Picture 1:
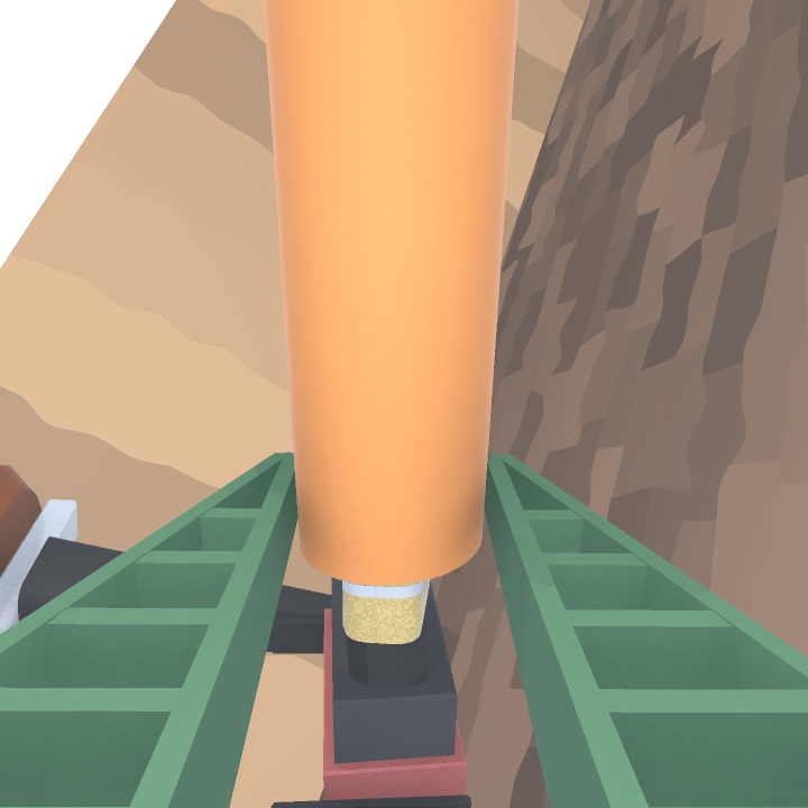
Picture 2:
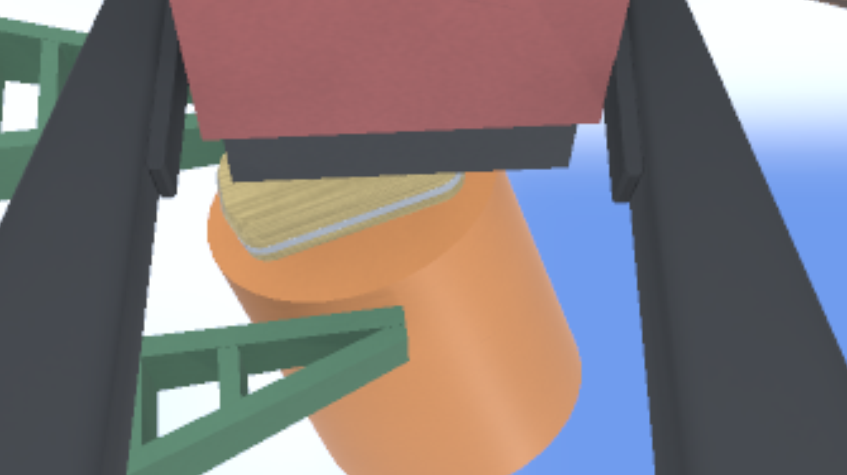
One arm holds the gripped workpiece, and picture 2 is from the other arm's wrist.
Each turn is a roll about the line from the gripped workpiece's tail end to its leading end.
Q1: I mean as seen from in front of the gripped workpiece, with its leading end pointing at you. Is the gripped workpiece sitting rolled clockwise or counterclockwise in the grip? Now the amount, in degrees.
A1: 7 degrees counterclockwise
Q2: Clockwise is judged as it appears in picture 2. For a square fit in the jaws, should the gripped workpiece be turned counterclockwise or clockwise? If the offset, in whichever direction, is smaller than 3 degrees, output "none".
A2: Clockwise
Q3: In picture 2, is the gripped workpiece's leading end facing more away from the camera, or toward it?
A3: Toward
